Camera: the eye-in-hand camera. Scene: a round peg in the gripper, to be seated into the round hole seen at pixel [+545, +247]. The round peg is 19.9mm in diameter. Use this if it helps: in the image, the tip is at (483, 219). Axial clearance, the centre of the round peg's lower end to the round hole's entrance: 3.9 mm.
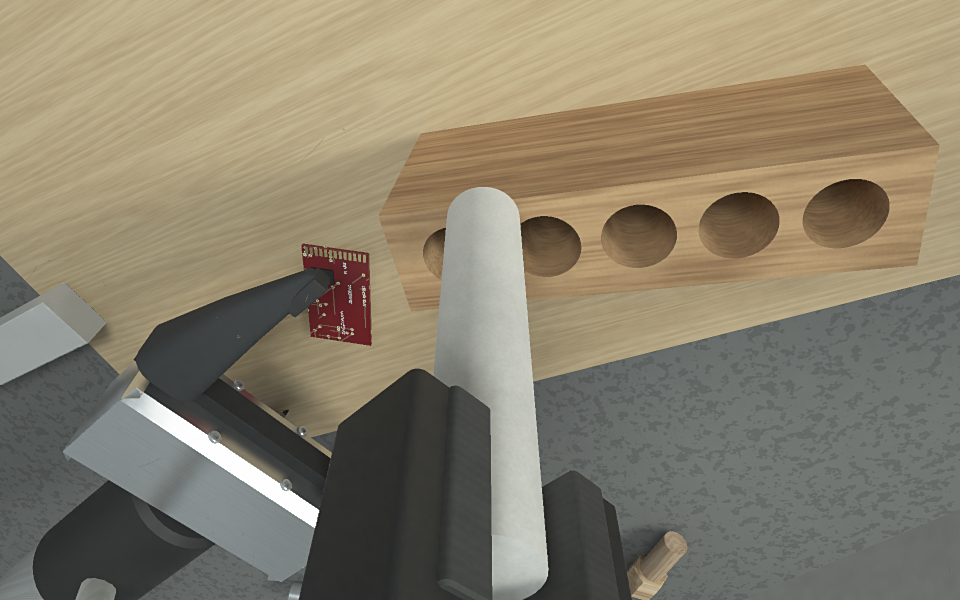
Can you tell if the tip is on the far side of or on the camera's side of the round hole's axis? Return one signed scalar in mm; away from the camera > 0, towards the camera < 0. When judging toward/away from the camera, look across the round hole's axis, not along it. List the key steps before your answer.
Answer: Tip at (483, 219), round hole at (545, 247)
Gap along the axis ≈ 3.9 mm
Pushed straight in, it lands at (485, 212)
Its miss has a component of 23.4 px towards the camera
Scale that way ≈ 3.05 px/mm
Offset = 23.4 / 3.05 = 7.7 mm
So: -7.7
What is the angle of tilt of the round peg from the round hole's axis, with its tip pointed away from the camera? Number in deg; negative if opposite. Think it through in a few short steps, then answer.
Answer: Tip at (483, 219)
50 mm back along its center line: (482, 337)
If it were straight, that would be at (451, 337)
The difference has a component of 3.8 px towards the camera
At about 3.5 px/mm, that's 3.8 / 3.5 = 1.1 mm
Its tail end leans asin(1.1 / 50) = 1° that way, so its tip points away from the camera
So: 1
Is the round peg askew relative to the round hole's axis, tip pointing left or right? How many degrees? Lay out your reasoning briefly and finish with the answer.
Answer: Tip at (483, 219)
50 mm back along its center line: (482, 337)
If it were straight, that would be at (451, 337)
The difference has a component of 31.0 px right
At about 4.64 px/mm, that's 31.0 / 4.64 = 6.7 mm
Its tail end leans asin(6.7 / 50) = 8° that way, so its tip points left
So: 8° left
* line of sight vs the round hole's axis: 33°
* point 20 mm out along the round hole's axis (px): (540, 288)
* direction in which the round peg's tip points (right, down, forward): [0.00, -0.61, 0.79]
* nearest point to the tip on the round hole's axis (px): (544, 255)
